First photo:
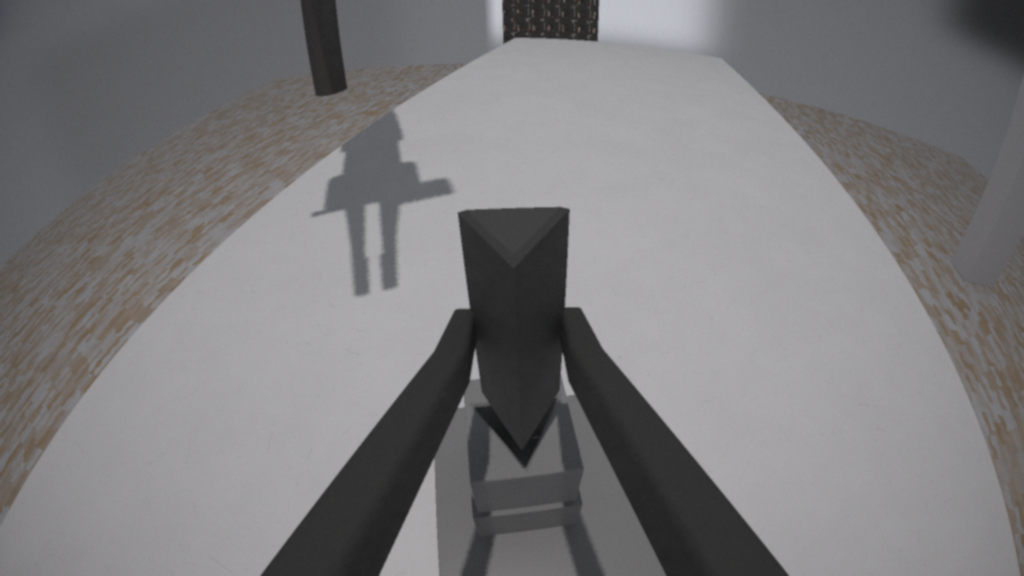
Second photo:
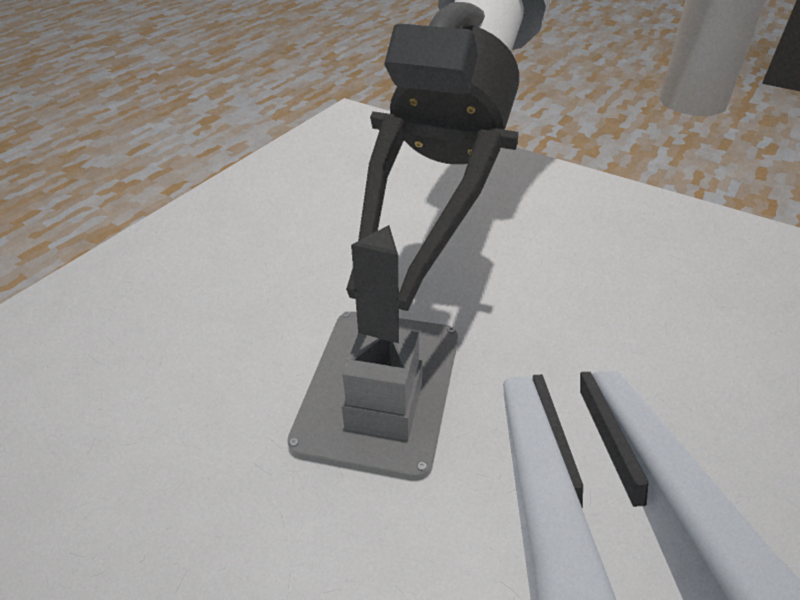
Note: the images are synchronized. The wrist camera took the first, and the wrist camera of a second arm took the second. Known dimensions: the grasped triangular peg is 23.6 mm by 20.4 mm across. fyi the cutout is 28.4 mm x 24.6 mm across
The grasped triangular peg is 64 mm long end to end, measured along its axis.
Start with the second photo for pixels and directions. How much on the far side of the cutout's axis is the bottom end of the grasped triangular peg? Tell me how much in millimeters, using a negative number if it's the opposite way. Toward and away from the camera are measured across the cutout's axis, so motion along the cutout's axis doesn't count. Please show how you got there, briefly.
The second photo: tip at (382, 331), cutout at (382, 352)
The first photo: tip at (521, 412), cutout at (519, 421)
Let g be the gap along the axis, d the offset away from the second photo's camera, and s the offset to the right in the second photo
s ≈ 0.9 mm
In the second photo it looks 11.4 mm out along the axis: 0.67 g + 0.74 d = 11.4
In the first photo it looks 2.8 mm out along the axis: 0.53 g - 0.79 d - 0.31 s = 2.8
Solving: g = 12.2 mm, d = 4.3 mm
Final answer: 4.3

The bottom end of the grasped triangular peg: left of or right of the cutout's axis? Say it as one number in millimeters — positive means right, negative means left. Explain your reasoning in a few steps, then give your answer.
Tip at (382, 331), cutout at (382, 352)
Gap along the axis ≈ 12.3 mm
Pushed straight in, it lands at (383, 346)
Its miss has a component of 1.6 px right
Scale that way ≈ 1.8 px/mm
Offset = 1.6 / 1.8 = 0.9 mm
Final answer: 0.9

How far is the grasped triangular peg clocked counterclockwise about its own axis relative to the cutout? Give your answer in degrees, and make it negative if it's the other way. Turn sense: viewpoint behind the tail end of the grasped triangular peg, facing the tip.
-7

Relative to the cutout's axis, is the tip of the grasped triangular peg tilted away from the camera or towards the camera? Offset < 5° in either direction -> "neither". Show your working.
If it were straight, the grasped triangular peg would be seen about 44° from end-on
It's seen about 43° from end-on
Its tail end leans 44 - 43 = 1° towards the camera, so its tip points away from the camera
Final answer: neither

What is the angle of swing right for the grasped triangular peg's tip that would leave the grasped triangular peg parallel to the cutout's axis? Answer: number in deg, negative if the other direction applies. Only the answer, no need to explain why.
0

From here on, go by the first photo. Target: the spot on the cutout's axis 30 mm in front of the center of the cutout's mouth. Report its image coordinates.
(517, 362)

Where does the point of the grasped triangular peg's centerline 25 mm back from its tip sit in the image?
(518, 355)

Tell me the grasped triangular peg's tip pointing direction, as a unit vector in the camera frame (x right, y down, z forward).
[0.03, 0.77, 0.63]

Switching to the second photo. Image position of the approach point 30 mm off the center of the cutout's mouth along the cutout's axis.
(380, 313)

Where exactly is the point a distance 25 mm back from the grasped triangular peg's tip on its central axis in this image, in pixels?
(381, 298)

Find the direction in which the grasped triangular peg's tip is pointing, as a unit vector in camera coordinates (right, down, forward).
[0.01, 0.72, 0.70]

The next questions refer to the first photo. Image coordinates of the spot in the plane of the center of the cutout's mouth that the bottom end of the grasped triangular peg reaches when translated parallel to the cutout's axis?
(521, 433)

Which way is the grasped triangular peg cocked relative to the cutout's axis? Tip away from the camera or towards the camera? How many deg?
1° towards

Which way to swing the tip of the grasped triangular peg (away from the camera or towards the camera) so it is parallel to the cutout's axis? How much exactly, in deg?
1° away
